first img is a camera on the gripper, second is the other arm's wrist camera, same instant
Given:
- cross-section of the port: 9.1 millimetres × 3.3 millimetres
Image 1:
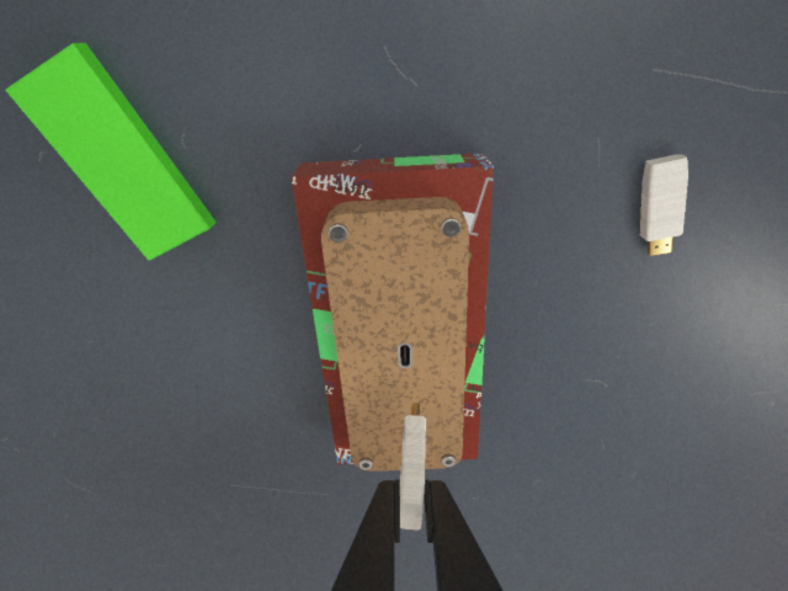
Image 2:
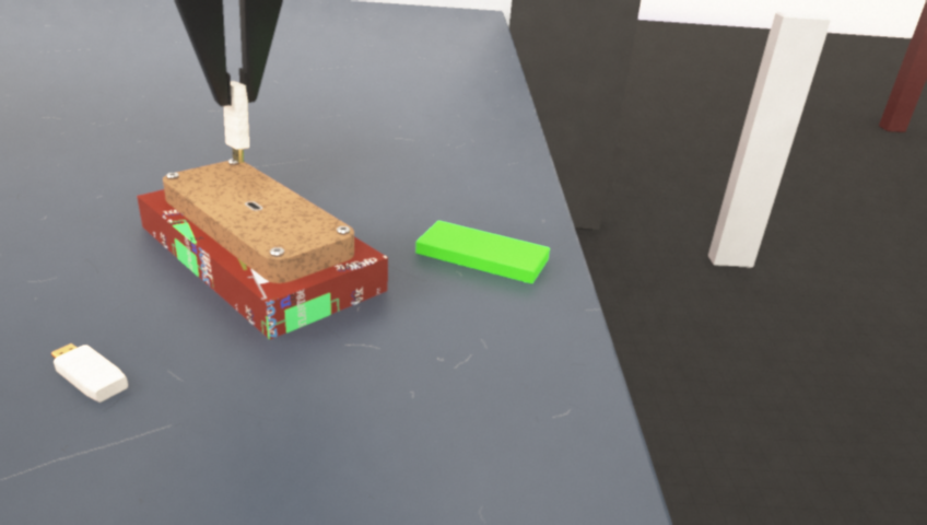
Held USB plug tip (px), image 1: (415, 411)
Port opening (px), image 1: (405, 355)
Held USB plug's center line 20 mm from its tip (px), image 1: (413, 467)
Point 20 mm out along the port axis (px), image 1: (406, 395)
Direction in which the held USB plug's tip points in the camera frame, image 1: [0.08, -0.55, 0.83]
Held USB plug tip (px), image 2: (238, 161)
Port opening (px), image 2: (253, 206)
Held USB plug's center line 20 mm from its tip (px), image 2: (236, 116)
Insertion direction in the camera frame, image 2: [-0.07, 0.87, 0.49]
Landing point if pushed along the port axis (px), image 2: (242, 203)
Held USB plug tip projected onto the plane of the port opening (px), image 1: (413, 368)

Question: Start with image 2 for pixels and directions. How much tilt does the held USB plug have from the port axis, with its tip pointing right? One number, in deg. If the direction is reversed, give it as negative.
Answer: -3

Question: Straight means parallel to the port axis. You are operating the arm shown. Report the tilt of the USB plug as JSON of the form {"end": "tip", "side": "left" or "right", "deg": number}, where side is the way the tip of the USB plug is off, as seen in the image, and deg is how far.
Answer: {"end": "tip", "side": "left", "deg": 3}

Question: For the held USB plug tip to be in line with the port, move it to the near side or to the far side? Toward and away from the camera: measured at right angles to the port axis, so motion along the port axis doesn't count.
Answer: Near side

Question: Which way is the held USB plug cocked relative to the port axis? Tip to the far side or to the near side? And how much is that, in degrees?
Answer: 6° to the near side

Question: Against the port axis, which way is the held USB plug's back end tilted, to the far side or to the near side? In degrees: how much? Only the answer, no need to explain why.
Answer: 6° to the far side

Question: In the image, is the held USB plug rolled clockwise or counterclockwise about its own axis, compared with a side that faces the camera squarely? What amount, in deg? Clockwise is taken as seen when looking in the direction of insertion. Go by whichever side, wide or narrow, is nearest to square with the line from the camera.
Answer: 24° counterclockwise
